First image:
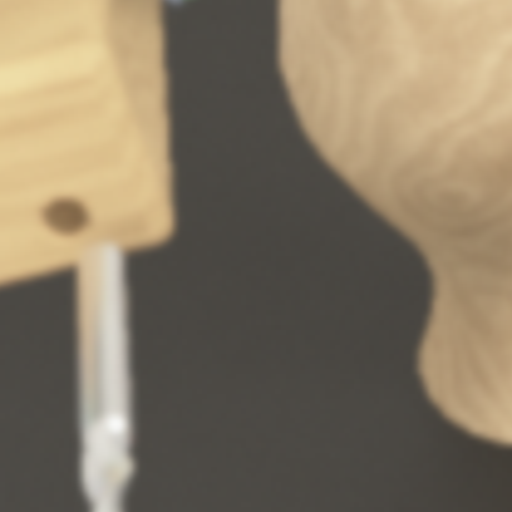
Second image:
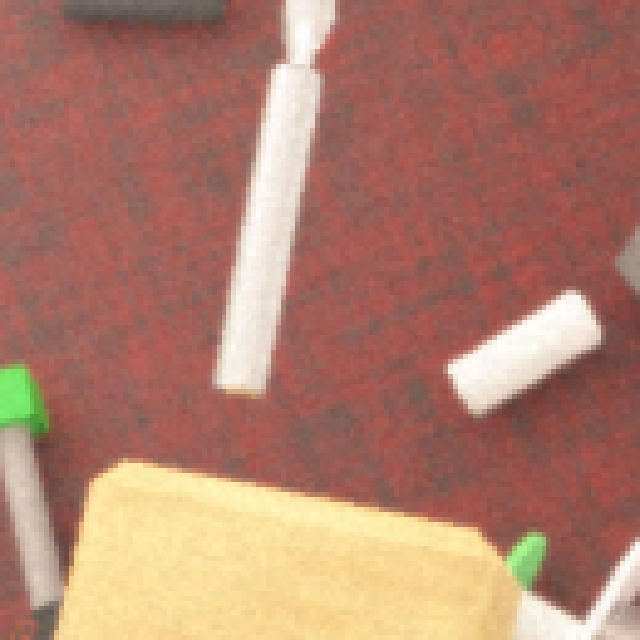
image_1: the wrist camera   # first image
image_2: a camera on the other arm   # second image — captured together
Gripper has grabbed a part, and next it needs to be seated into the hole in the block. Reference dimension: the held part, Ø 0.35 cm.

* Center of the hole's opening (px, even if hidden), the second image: (260, 506)
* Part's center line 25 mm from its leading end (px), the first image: (108, 464)
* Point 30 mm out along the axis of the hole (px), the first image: (62, 469)
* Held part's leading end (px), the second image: (237, 394)
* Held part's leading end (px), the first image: (100, 258)
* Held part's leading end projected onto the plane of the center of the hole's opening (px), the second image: (214, 496)
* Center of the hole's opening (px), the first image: (65, 220)
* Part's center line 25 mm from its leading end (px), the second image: (304, 35)

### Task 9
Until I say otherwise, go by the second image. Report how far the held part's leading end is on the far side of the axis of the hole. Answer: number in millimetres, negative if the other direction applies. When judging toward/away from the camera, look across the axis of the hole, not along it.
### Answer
0.3

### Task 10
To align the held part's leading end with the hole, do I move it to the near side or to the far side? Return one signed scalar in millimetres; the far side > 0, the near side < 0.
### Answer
-0.3

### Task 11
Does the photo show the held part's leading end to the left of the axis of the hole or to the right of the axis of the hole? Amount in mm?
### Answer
Left, 3.1 mm

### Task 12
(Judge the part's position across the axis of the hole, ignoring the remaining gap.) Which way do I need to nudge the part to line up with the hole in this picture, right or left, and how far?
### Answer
Right, 3.1 mm

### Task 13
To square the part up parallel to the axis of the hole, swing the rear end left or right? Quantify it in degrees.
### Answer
Right, 2 degrees
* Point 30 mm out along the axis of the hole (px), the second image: (354, 77)
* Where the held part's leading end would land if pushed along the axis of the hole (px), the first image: (100, 206)

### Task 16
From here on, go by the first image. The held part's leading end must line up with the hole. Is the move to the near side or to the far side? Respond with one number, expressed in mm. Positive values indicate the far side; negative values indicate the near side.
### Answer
1.4
